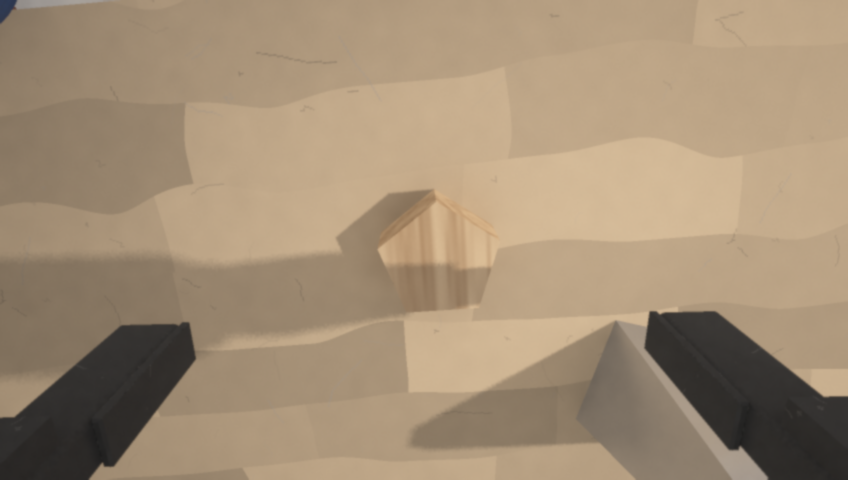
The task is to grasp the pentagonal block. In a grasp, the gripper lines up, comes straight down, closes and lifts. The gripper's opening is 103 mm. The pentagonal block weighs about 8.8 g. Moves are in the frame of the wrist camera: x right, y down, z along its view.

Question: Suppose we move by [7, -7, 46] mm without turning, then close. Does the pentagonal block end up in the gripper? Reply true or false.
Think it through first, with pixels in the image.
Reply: Open fingertips: [283, 290] and [605, 283]
Their height above the table: 10 mm
Way in: clear.
The fingers overlap it by 7 mm from their tips.
Width at the pads: 27 mm
Once gripped, the pads press on it about 20° from head-on.
Weight: about 8.8 g
Center of mass: [438, 254], 11 mm horizontally from the middle of where it's gripped
The pads can hold that.
Answer: true
